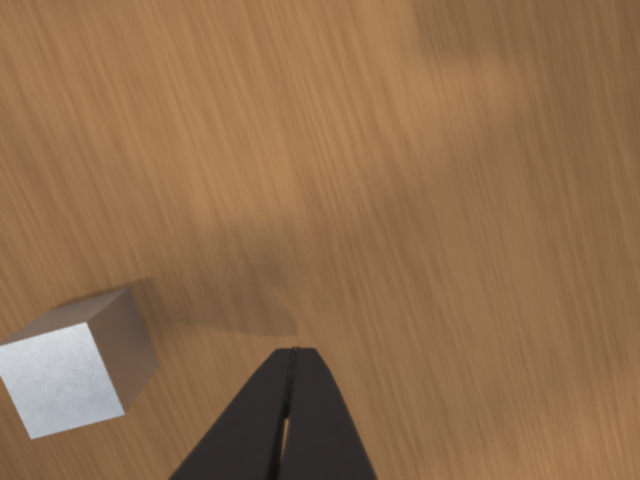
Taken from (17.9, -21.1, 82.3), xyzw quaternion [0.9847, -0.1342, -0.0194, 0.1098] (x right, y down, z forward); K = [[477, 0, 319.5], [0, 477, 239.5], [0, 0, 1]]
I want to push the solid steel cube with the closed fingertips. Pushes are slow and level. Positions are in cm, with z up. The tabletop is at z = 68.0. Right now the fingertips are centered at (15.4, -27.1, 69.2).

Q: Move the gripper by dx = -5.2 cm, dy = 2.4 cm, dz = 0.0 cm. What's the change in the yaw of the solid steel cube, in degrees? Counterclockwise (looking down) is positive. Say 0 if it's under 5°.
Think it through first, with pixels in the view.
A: The push goes from (296, 353) to (101, 324).
In the view, it goes mostly left.
The center of mass is at (83, 358). Projected to the push's height, it's at (86, 355).
The push's line passes above the center of mass.
Pushing left, above the center of mass, turns it counterclockwise.
Answer: 34
